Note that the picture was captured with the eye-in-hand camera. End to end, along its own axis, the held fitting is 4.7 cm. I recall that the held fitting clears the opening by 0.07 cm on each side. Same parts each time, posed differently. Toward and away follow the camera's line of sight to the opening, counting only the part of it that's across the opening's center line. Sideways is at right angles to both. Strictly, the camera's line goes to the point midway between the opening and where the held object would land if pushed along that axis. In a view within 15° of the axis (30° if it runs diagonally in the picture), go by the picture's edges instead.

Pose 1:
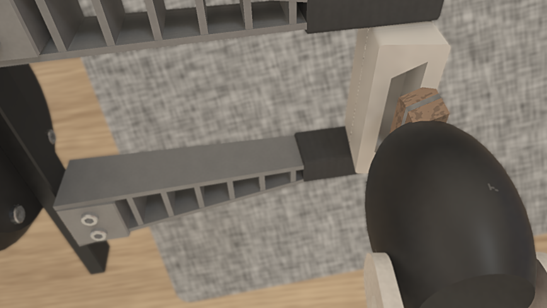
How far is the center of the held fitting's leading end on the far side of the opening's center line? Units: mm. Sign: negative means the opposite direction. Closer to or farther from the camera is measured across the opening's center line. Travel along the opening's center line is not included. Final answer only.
0.0
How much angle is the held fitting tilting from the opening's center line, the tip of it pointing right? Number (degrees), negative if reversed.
0
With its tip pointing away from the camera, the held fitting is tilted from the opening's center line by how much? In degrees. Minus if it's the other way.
0

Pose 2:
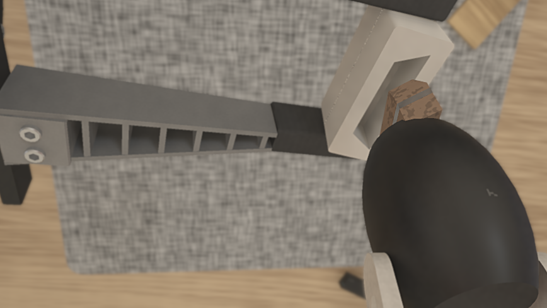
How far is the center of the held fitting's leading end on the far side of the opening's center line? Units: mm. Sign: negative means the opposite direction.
-2.1
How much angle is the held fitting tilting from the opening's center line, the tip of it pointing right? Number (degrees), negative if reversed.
-2
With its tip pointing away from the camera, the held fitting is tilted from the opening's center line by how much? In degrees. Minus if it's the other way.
-6

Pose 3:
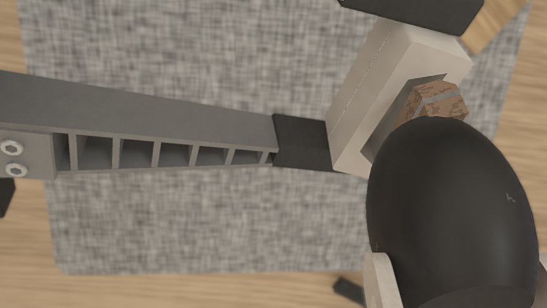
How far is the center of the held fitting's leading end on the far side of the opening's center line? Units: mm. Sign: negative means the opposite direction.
-1.1
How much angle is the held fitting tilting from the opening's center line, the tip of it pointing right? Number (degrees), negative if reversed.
+4
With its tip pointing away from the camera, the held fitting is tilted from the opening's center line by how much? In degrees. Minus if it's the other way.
-4

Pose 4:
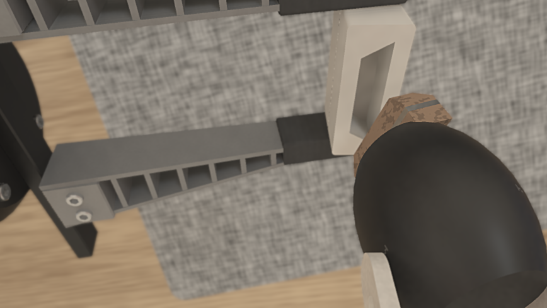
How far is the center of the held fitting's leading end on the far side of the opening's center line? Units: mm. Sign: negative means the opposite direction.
+2.1
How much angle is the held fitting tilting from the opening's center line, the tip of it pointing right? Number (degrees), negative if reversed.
-9
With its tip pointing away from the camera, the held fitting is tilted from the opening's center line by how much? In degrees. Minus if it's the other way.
-4

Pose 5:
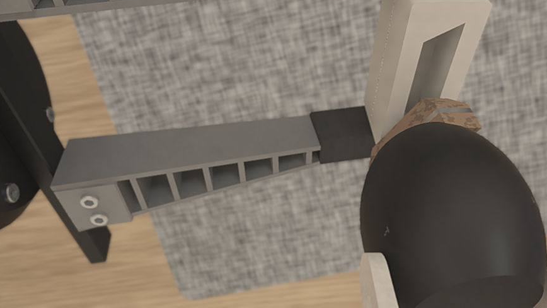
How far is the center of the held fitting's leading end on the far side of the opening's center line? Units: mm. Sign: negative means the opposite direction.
+7.4
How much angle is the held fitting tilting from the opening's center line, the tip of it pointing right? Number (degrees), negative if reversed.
0
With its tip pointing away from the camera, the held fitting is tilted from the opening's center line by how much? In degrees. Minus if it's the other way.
0
